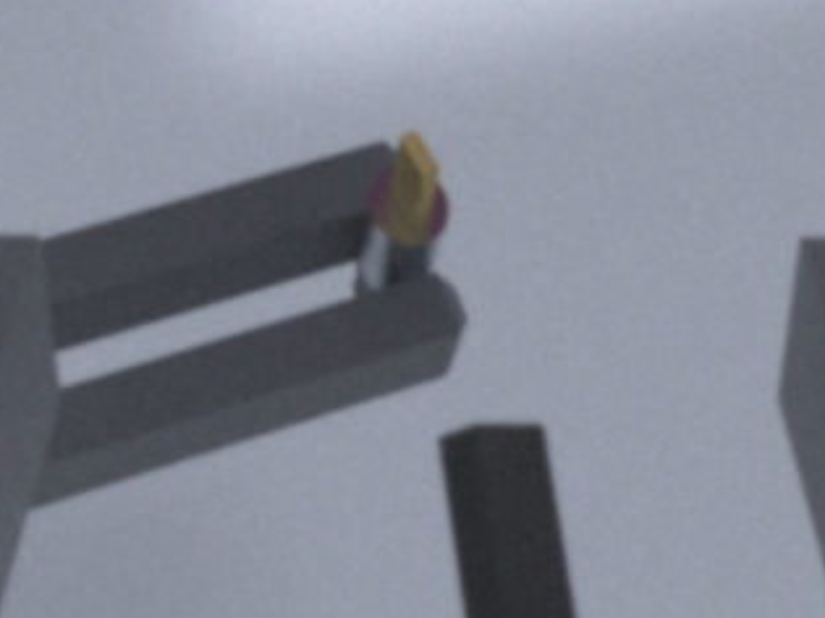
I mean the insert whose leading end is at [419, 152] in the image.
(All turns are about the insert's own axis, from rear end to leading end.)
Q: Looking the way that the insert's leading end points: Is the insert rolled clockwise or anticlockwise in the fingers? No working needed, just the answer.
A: Clockwise

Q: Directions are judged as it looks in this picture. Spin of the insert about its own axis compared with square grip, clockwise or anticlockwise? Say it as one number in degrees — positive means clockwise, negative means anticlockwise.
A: -9

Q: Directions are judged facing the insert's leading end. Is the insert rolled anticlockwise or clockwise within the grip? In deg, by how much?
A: 9° anticlockwise
